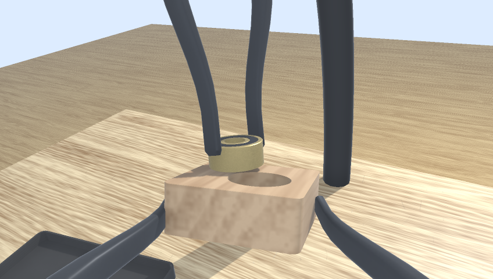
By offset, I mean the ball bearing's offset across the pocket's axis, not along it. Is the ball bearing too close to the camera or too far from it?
Too far
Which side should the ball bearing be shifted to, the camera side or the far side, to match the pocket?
The camera side, 19.4 mm.
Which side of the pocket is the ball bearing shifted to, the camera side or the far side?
The far side, 19.4 mm.
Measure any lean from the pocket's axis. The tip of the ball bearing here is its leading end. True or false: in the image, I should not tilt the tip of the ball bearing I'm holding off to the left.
False
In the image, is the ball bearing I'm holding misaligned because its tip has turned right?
Yes
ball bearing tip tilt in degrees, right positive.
6
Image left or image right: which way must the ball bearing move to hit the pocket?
Image right
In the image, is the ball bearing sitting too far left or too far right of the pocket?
Left
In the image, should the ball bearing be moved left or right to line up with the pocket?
Right
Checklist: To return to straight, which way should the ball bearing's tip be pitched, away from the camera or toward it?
The tip should be pitched 6° toward the camera.
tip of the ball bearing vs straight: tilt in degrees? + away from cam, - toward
+6°
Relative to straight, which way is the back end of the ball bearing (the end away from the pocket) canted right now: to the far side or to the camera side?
Camera side
